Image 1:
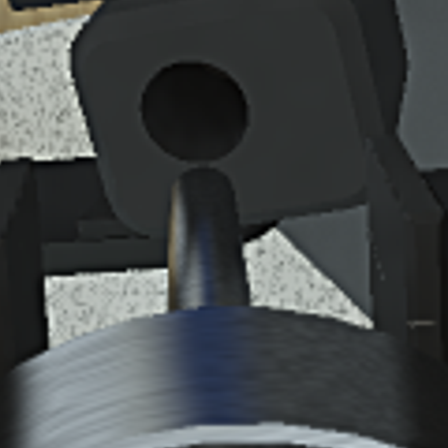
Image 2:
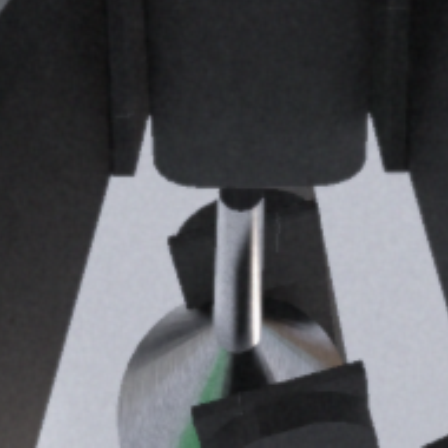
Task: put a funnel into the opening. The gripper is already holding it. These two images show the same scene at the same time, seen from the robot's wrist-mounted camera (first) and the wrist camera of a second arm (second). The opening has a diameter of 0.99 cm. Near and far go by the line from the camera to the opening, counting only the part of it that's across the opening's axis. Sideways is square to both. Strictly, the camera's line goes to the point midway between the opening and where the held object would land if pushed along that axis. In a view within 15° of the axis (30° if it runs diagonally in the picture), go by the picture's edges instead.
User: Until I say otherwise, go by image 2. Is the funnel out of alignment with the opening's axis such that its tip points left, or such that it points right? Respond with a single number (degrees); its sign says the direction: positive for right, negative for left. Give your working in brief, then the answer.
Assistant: Tip at [241, 191]
30 mm back along its center line: [237, 323]
If it were straight, that would be at [243, 367]
The difference has a component of 6.9 px left
At about 7.42 px/mm, that's 6.9 / 7.42 = 0.9 mm
Its rear end leans asin(0.9 / 30) = 2° that way, so its tip points right
So: +2
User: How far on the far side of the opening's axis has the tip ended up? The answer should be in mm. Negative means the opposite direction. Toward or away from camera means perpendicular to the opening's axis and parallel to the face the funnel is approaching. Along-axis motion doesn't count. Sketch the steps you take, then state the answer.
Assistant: Image 2: tip at [241, 191], opening at [271, 128]
Image 1: tip at [203, 195], opening at [194, 112]
Let g be the gap along the axis, d the offset away from image 2's camera, and s the offset to the right in image 2
s ≈ -3.6 mm
In image 2 it looks 7.2 mm out along the axis: 0.77 g - 0.64 d - 0.01 s = 7.2
In image 1 it looks 3.9 mm across the axis (right is positive): 0.77 d - 0.64 s = 3.9
Solving: g = 11.0 mm, d = 2.1 mm
So: +2.1
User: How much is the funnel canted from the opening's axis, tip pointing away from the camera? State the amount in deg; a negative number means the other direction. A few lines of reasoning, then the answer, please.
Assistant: Tip at [241, 191]
30 mm back along its center line: [237, 323]
If it were straight, that would be at [243, 367]
The difference has a component of 40.3 px farther from the camera
At about 6.46 px/mm, that's 40.3 / 6.46 = 6.2 mm
Its rear end leans asin(6.2 / 30) = 12° that way, so its tip points closer to the camera
So: -12
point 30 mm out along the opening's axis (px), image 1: [114, 266]
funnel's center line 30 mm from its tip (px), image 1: [214, 384]
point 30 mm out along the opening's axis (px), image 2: [271, 320]
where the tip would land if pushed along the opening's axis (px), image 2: [239, 117]
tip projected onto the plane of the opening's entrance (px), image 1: [225, 144]
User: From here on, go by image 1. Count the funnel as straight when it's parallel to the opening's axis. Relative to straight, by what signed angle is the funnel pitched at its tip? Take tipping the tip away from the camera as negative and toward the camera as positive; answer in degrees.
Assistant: -6°
